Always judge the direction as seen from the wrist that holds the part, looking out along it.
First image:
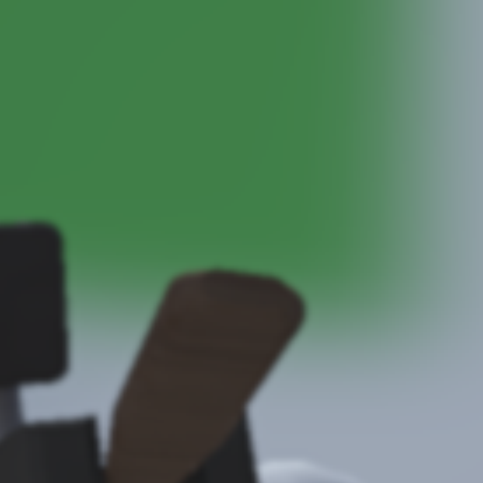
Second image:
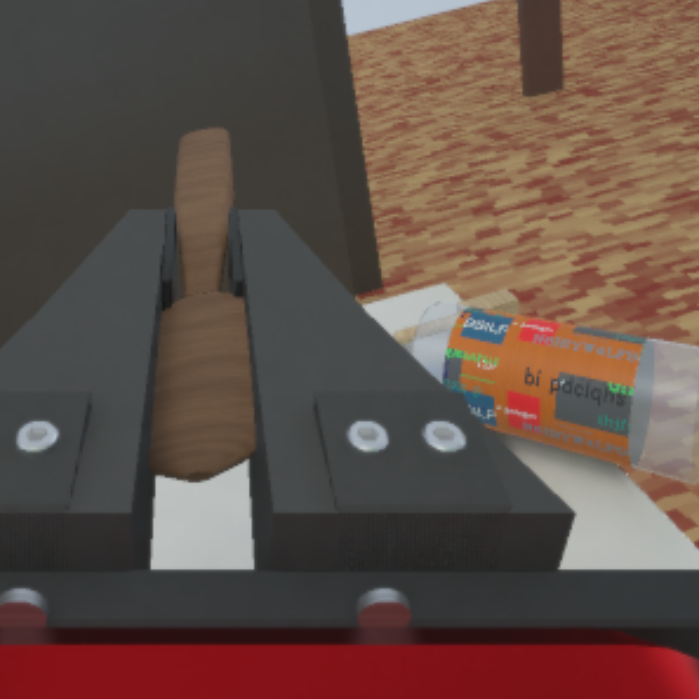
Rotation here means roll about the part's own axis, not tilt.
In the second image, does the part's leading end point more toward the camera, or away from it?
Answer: away
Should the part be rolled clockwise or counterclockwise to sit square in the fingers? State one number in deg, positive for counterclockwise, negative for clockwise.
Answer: -12
